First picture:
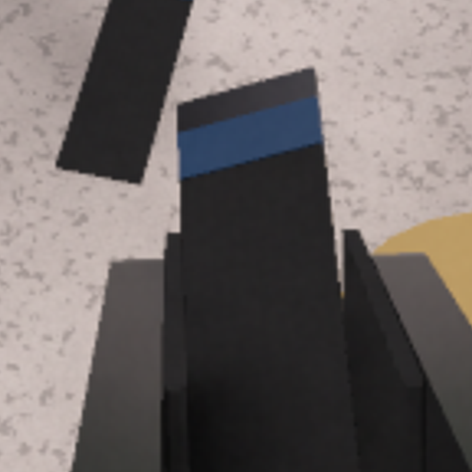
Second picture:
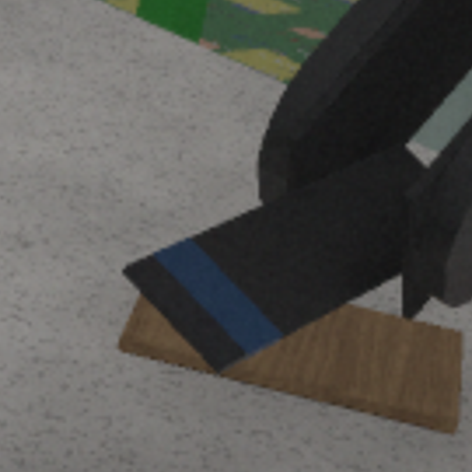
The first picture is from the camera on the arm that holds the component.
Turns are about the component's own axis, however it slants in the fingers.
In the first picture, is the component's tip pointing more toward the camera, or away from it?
away
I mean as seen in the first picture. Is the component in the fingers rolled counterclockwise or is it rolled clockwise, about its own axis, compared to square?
counterclockwise
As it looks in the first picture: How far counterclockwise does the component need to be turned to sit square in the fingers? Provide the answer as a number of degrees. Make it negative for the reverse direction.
-18
